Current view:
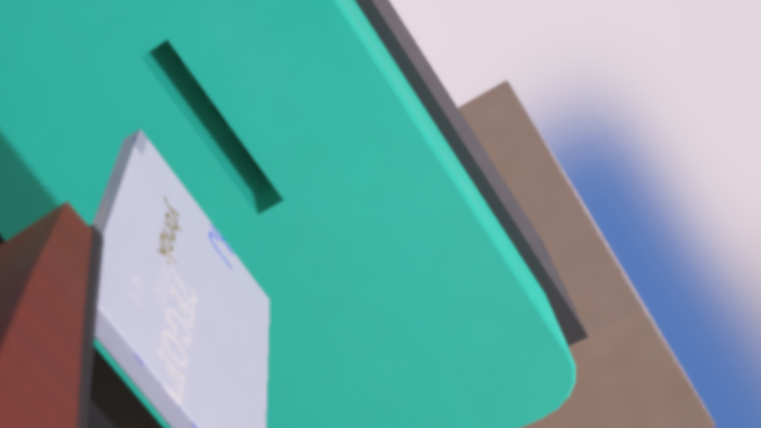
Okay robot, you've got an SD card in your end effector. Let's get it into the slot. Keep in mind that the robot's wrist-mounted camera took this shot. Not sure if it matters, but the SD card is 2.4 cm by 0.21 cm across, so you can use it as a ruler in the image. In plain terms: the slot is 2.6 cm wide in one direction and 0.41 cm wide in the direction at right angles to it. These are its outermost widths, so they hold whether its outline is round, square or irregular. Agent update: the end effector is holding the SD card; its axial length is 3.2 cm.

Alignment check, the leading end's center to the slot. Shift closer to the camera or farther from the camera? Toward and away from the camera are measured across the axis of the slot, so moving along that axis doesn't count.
Closer
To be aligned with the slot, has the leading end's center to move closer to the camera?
Yes
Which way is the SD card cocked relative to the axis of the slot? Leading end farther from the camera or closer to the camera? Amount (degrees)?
0°
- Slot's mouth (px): (214, 130)
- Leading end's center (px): (198, 221)
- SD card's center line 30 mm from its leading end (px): (170, 391)
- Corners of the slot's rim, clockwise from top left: (140, 57), (167, 39), (284, 200), (257, 215)
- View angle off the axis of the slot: 22°
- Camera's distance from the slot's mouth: 12.9 cm
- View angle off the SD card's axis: 27°
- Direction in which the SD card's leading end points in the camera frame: [0.13, -0.44, 0.89]
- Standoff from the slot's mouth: 23 mm
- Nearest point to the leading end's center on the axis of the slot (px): (200, 213)
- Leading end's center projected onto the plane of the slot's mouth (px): (212, 136)
